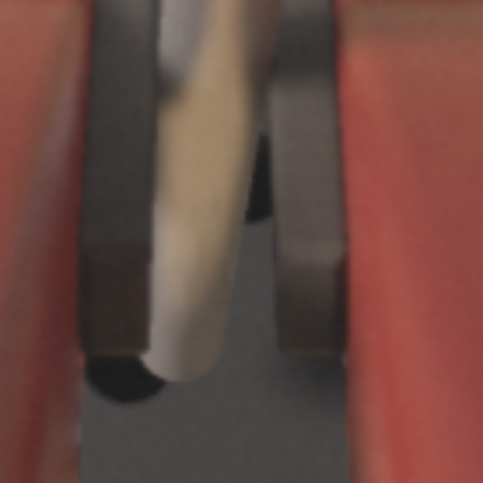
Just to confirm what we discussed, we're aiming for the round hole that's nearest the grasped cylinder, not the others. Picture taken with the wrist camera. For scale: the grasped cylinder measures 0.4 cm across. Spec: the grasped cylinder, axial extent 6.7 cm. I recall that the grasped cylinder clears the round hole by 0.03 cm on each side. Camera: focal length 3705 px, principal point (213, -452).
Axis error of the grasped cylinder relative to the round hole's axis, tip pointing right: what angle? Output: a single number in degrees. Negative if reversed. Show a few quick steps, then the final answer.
Tip at (179, 338)
50 mm back along its center line: (219, 27)
If it were straight, that would be at (178, 80)
The difference has a component of 40.8 px right
At about 29.13 px/mm, that's 40.8 / 29.13 = 1.4 mm
Its tail end leans asin(1.4 / 50) = 2° that way, so its tip points left
So: -2
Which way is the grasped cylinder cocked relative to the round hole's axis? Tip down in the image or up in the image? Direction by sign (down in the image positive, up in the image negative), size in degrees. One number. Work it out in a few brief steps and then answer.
Tip at (179, 338)
50 mm back along its center line: (219, 27)
If it were straight, that would be at (178, 80)
The difference has a component of 53.8 px up in the image
At about 28.5 px/mm, that's 53.8 / 28.5 = 1.9 mm
Its tail end leans asin(1.9 / 50) = 2° that way, so its tip points down in the image
So: +2
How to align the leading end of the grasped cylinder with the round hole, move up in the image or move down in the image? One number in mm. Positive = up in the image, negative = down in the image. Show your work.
Tip at (179, 338), round hole at (129, 355)
Gap along the axis ≈ 8.6 mm
Pushed straight in, it lands at (179, 369)
Its miss has a component of 14.7 px down in the image
Scale that way ≈ 20.64 px/mm
Offset = 14.7 / 20.64 = 0.7 mm
So: +0.7
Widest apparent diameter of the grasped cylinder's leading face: 86 px
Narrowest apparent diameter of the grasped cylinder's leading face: 85 px
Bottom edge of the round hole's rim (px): (129, 401)
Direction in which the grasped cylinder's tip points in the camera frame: [-0.04, 0.41, 0.91]
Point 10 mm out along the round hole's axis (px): (126, 317)
